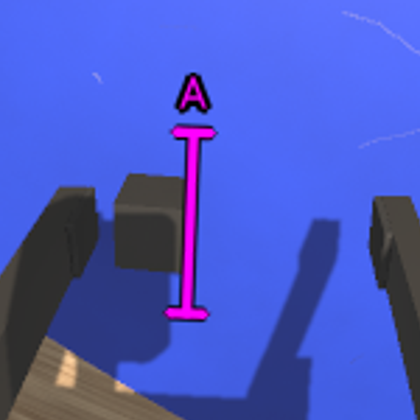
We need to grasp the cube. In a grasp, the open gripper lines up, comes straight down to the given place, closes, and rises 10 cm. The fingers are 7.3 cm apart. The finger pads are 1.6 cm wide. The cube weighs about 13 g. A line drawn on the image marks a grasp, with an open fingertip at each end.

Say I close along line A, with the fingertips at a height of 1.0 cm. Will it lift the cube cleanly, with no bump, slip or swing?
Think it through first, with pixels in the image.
Open fingertips: (186, 313) and (193, 132)
Way in: clear.
The fingers overlap it by 1.4 cm from their tips.
Width at the pads: 2.4 cm
Once gripped, the pads press on it head-on.
Weight: about 13 g
Center of mass: (156, 222), 1.0 cm horizontally from the middle of where it's gripped
The pads can hold that.
Answer: Yes.
